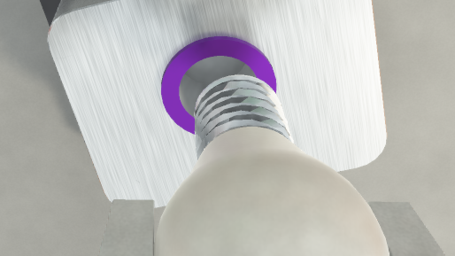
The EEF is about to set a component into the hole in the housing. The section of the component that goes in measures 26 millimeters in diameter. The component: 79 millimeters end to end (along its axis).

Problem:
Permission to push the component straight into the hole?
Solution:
Not yet. Shift the component 4.3 mm left and 5.8 mm away from the camera. Then slide it straight in.
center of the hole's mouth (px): [218, 90]
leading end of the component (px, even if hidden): [236, 110]
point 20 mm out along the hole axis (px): [225, 126]
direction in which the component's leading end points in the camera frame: [0.00, -0.42, 0.91]
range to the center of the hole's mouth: 19.1 cm
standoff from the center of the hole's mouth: 20.9 mm
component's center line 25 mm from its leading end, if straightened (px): [248, 165]
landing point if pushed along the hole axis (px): [228, 73]
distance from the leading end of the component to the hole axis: 7.2 mm
